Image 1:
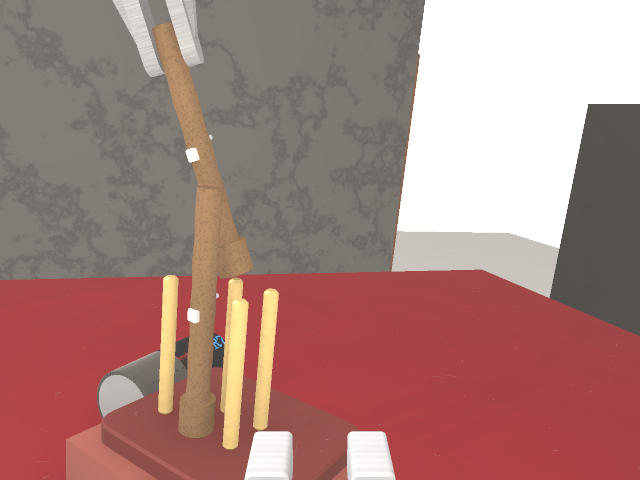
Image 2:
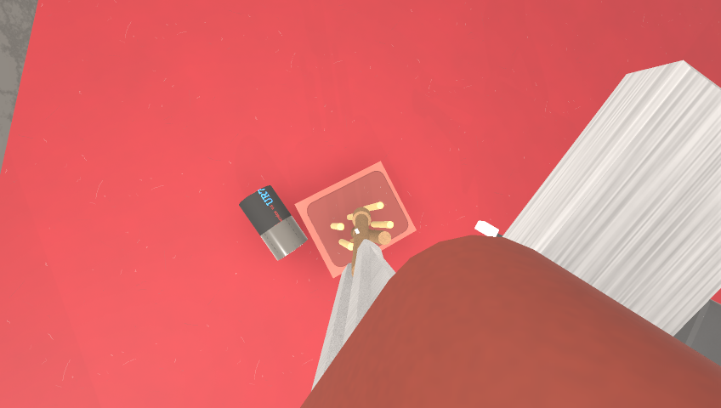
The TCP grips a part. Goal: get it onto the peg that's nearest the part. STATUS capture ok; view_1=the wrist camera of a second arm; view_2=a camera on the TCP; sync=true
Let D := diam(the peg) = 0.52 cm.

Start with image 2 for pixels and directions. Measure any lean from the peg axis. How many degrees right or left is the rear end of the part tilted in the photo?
11° left.

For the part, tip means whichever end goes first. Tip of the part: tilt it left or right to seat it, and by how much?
Left by 11°

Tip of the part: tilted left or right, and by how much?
Right by 11°

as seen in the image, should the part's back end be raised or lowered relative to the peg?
it should be raised.

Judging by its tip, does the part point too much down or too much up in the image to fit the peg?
up
